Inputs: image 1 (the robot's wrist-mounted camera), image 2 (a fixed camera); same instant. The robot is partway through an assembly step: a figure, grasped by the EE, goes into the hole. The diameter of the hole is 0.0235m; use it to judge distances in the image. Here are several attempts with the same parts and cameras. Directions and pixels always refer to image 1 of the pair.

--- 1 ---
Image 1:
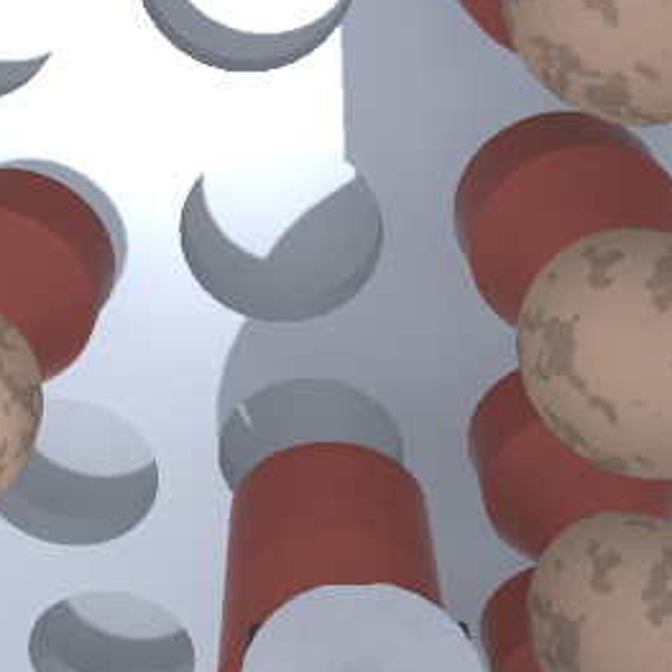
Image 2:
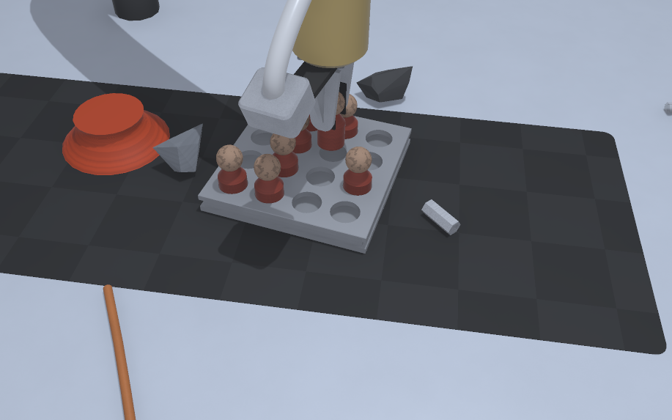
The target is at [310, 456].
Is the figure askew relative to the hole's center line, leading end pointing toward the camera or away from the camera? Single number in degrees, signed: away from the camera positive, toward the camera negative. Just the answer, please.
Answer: -4
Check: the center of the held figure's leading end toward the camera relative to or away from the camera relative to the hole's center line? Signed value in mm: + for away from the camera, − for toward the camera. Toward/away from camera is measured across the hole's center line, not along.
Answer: -0.2

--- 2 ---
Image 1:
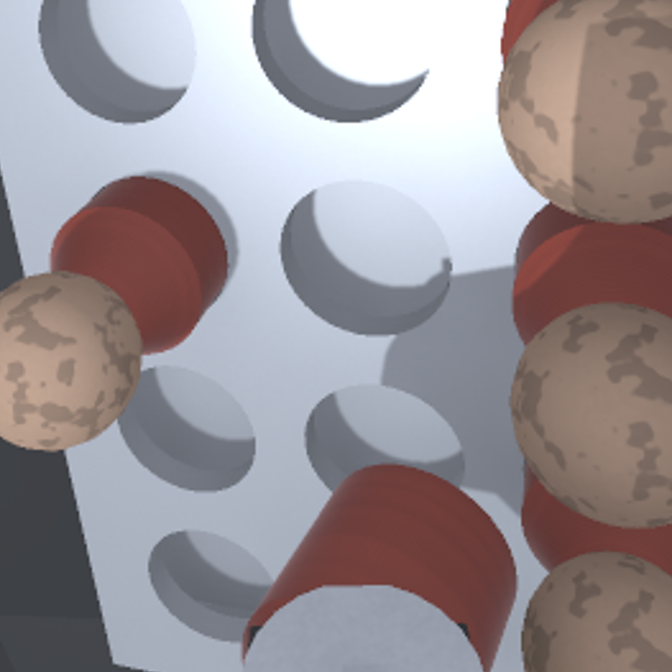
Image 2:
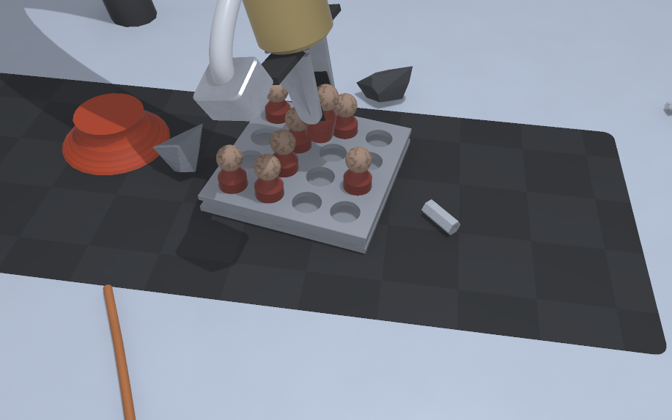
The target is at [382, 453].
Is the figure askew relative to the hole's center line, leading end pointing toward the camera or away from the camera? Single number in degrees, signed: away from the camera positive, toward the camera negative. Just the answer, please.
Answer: 1
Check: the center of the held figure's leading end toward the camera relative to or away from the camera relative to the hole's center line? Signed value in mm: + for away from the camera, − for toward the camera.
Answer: -9.6

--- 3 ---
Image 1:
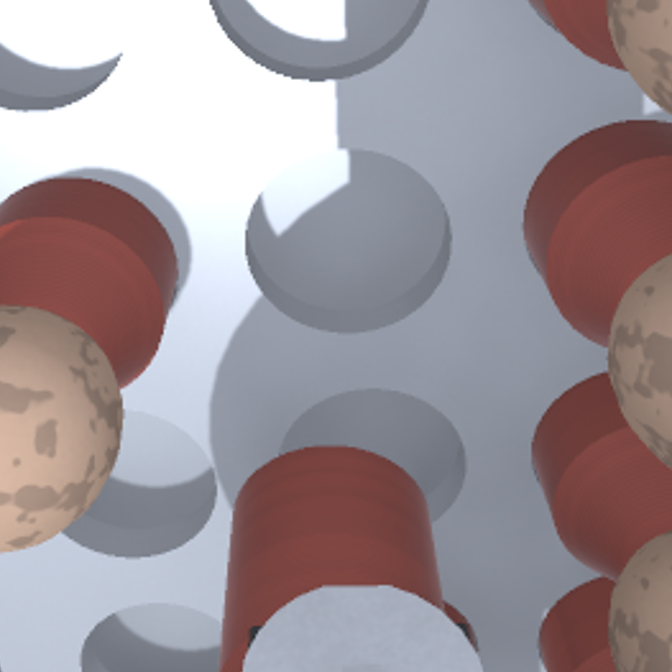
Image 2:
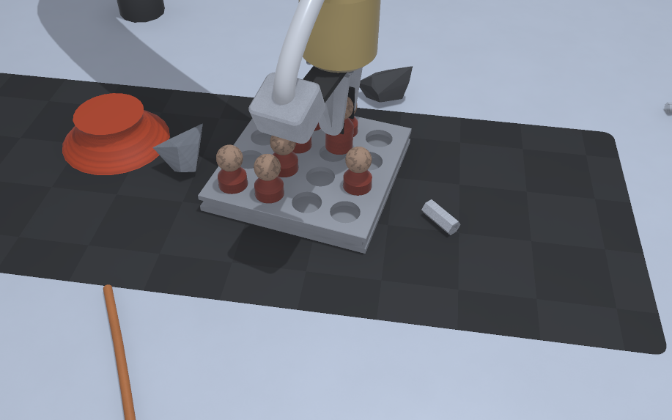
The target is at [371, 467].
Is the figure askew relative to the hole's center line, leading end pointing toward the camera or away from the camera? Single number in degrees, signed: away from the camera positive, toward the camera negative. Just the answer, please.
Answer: -3

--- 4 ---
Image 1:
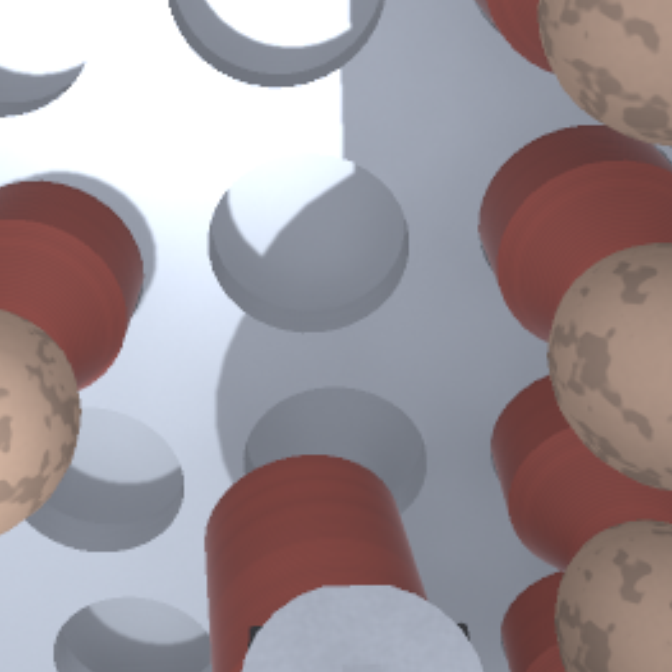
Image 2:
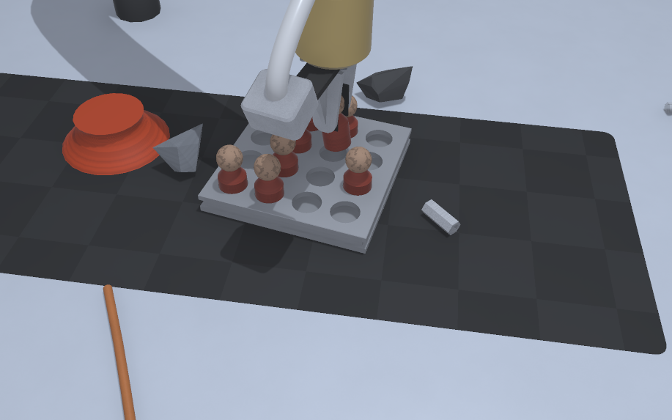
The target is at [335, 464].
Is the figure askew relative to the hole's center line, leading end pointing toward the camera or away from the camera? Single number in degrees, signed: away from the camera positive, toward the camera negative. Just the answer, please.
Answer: 0

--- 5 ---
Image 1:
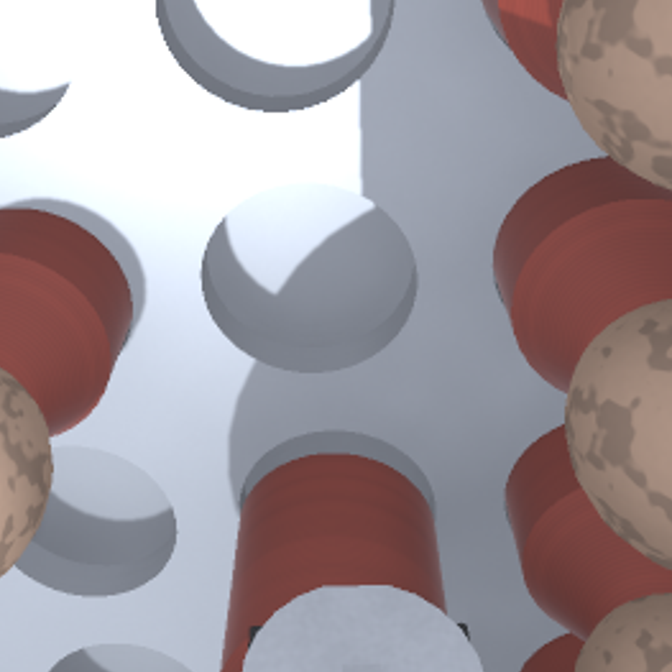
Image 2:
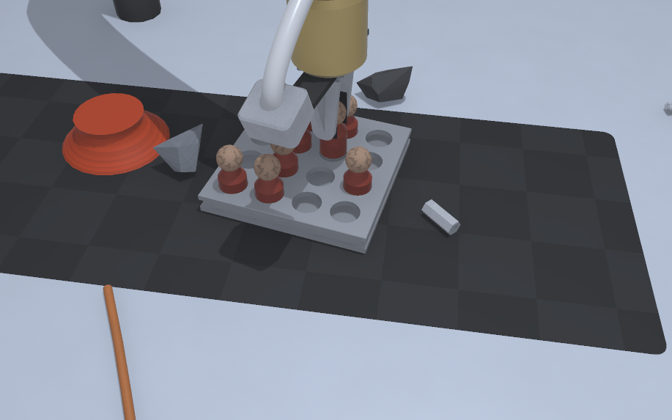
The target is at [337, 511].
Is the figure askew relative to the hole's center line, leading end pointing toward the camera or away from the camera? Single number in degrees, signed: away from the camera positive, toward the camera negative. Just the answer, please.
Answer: 0
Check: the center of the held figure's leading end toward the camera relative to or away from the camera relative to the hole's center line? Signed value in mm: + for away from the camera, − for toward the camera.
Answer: 0.2

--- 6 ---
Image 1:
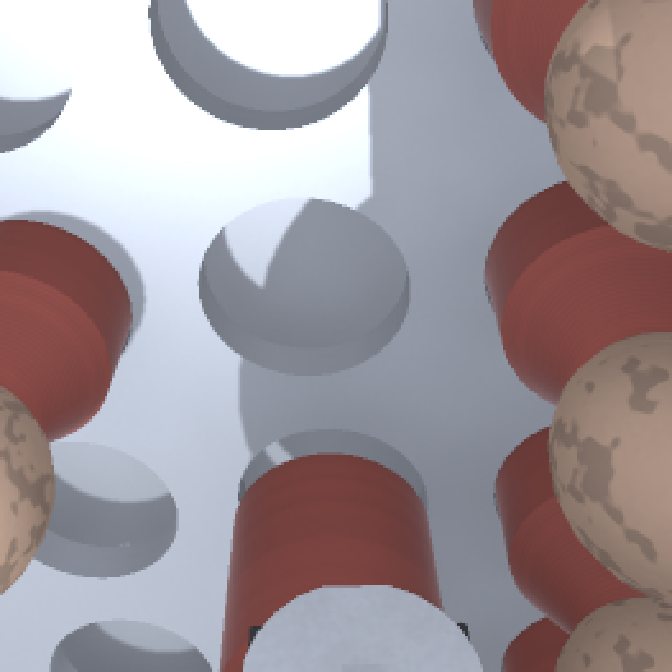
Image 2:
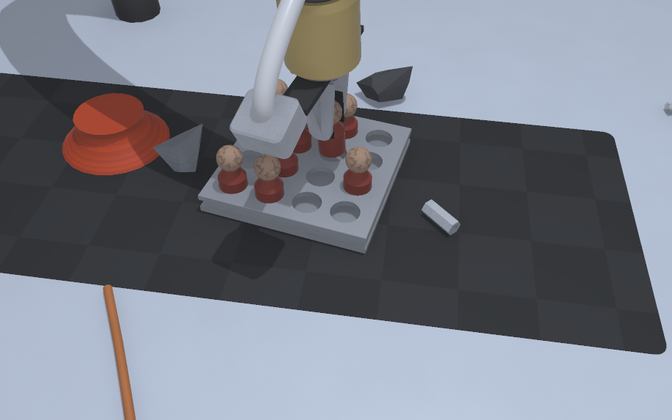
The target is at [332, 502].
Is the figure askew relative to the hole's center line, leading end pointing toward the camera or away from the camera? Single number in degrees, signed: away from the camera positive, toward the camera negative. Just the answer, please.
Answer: 4
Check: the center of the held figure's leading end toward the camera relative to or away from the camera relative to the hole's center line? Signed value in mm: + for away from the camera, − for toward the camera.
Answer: -2.1
